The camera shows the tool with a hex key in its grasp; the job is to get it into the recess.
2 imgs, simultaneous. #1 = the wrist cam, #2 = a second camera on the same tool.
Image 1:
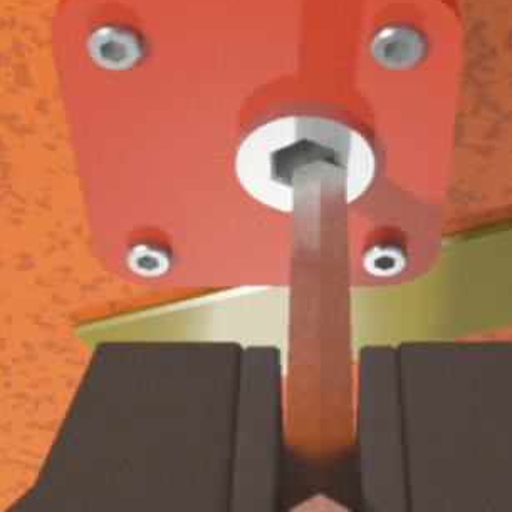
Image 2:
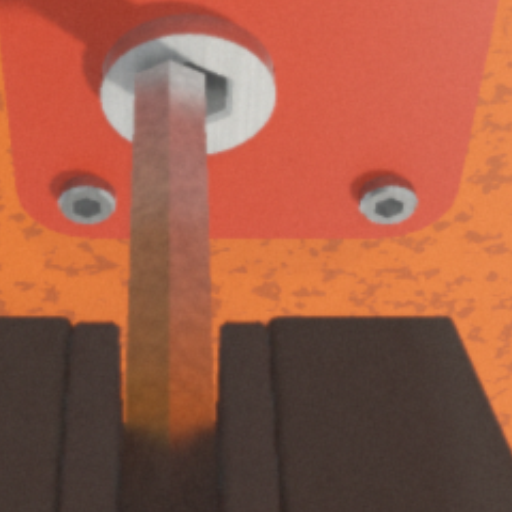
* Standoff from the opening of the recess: 0.1 mm
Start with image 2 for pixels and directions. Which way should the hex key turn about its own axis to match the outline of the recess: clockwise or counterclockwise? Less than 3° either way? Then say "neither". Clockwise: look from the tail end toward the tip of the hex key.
neither
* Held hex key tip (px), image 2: [169, 85]
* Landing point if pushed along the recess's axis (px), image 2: [169, 83]
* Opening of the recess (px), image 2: [188, 97]
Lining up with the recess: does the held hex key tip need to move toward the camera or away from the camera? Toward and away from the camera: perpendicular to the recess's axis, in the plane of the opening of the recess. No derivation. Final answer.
Away
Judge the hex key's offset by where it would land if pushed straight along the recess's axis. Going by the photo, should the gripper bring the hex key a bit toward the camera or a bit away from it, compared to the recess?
A bit away from the camera, 1.4 mm.
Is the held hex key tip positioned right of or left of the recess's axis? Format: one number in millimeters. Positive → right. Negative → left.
-1.3
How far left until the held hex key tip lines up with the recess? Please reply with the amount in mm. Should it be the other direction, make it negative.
-1.3
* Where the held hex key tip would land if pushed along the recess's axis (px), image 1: [319, 177]
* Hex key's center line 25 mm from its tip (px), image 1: [319, 443]
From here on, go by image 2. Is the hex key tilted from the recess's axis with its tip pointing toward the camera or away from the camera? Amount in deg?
0.0°
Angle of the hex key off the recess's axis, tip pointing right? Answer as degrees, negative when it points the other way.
0.0
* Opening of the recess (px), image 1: [305, 166]
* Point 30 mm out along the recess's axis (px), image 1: [299, 501]
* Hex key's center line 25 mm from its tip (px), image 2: [169, 422]
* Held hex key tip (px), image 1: [319, 178]
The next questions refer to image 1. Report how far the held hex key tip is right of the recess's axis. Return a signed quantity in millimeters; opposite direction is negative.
1.3
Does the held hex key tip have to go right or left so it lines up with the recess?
Left
